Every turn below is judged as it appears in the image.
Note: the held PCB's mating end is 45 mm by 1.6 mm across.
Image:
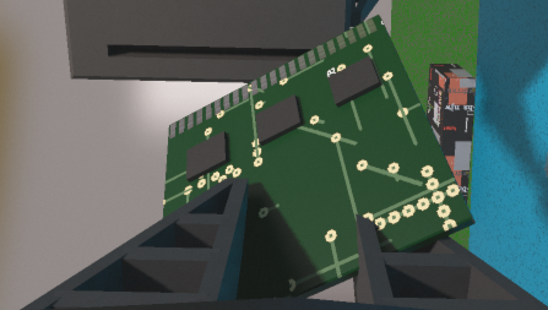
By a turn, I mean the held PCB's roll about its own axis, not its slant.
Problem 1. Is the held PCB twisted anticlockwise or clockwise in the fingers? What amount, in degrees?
Anticlockwise, 30°
